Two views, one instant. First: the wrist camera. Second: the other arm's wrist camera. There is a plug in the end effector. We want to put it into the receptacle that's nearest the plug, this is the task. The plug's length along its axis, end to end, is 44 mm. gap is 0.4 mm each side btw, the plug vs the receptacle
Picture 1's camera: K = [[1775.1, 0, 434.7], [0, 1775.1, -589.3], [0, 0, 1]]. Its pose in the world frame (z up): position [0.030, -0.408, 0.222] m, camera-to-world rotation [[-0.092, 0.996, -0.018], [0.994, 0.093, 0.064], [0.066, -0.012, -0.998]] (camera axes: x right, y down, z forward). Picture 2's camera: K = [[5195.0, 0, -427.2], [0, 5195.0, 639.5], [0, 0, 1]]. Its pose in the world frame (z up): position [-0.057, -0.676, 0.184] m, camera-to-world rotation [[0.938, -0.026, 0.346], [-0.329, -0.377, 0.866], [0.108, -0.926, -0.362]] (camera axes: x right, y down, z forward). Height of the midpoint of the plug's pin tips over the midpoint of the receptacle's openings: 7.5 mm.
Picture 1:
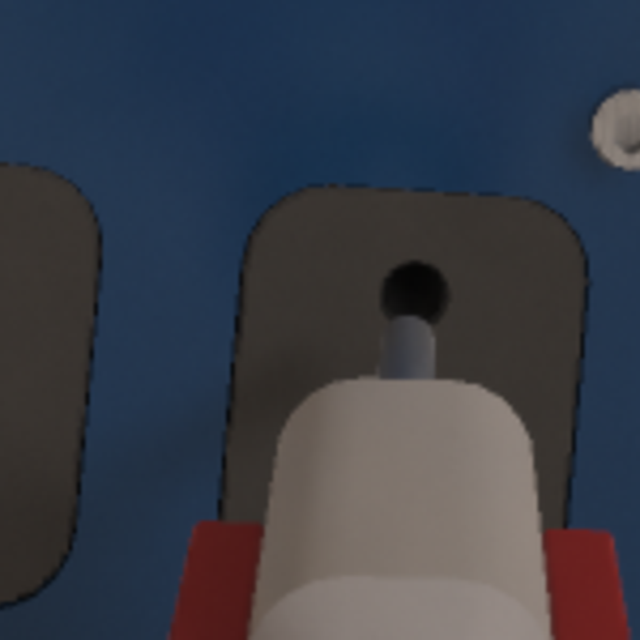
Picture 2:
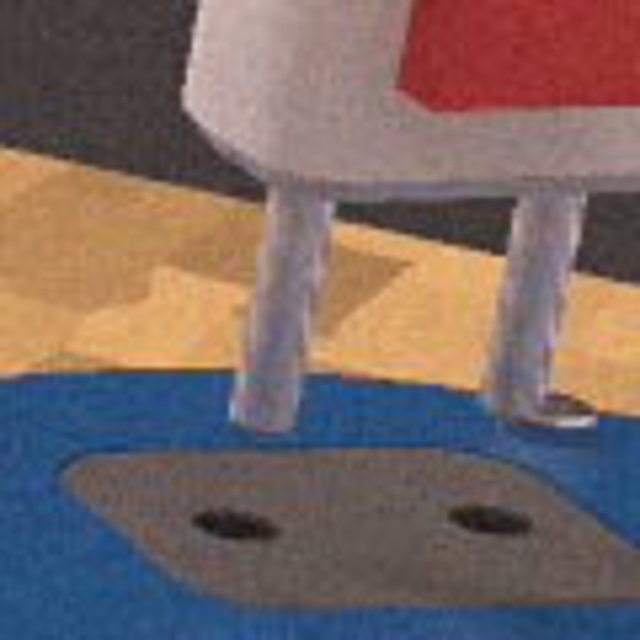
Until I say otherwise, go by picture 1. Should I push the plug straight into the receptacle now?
Not yet. Swing the plug's rear end 3.5° right, pivoting on its leading end. Roll it 3.8° clockwise, as seen from its rear end. Then slide it straight in.
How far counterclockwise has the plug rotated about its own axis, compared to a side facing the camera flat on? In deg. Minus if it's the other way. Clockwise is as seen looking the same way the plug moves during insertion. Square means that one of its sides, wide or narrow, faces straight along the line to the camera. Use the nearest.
0.0
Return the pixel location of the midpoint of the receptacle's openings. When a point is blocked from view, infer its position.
[404, 410]
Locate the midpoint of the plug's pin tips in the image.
[404, 461]
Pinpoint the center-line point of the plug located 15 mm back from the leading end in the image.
[401, 580]
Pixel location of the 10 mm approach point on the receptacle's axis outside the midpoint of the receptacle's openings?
[410, 480]
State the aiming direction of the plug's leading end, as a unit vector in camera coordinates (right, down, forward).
[0.00, 0.03, 1.00]
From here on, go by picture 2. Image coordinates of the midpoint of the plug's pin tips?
[385, 418]
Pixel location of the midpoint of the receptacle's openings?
[364, 523]
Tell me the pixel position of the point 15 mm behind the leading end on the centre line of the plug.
[428, 204]
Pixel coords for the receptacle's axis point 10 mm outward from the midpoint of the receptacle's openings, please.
[389, 380]
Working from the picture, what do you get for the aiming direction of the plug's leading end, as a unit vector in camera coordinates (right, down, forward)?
[-0.12, 0.90, 0.42]
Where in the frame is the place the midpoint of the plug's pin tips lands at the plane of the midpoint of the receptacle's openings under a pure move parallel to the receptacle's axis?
[366, 524]
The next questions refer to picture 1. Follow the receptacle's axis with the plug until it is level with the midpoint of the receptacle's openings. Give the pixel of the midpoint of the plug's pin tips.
[400, 409]
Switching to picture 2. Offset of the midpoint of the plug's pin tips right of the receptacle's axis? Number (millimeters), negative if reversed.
0
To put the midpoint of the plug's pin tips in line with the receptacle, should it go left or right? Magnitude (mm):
0 mm
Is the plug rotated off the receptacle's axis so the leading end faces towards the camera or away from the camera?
Away
